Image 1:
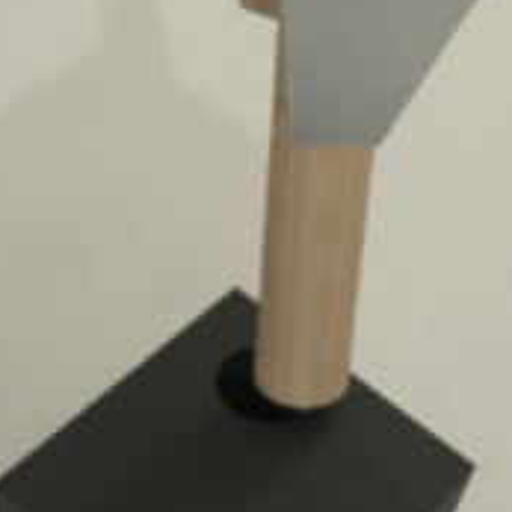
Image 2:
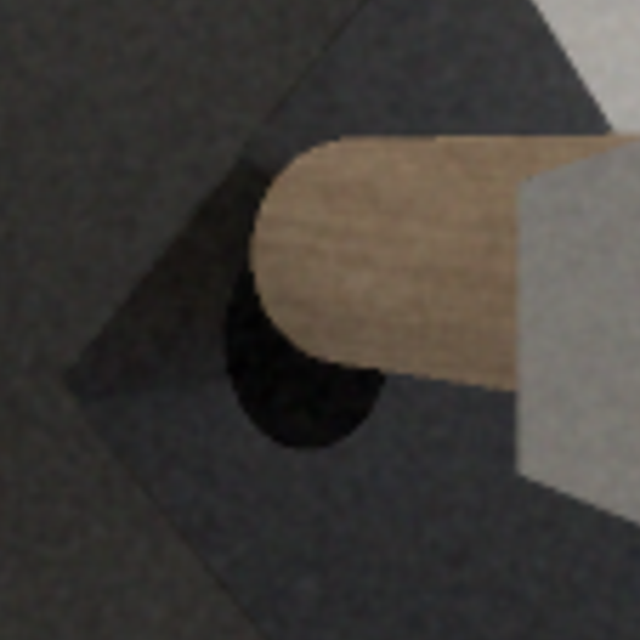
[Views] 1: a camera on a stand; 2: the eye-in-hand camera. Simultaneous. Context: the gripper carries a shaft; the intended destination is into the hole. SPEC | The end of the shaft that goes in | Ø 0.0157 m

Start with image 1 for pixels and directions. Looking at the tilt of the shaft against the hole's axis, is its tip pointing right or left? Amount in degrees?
Right, 7.6 degrees
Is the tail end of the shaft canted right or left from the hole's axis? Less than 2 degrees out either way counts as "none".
Left
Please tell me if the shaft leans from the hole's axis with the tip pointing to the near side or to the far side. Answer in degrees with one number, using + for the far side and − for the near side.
-13.8
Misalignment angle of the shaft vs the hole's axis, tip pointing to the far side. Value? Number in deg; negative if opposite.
-13.8
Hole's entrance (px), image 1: (262, 384)
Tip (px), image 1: (300, 386)
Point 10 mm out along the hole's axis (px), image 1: (270, 350)
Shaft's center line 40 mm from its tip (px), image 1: (318, 185)
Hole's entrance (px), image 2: (310, 337)
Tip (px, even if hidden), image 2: (340, 250)
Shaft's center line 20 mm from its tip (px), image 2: (484, 260)
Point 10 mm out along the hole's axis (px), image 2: (409, 338)
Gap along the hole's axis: 1.7 mm
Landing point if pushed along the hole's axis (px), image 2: (324, 251)
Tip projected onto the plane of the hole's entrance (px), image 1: (298, 391)
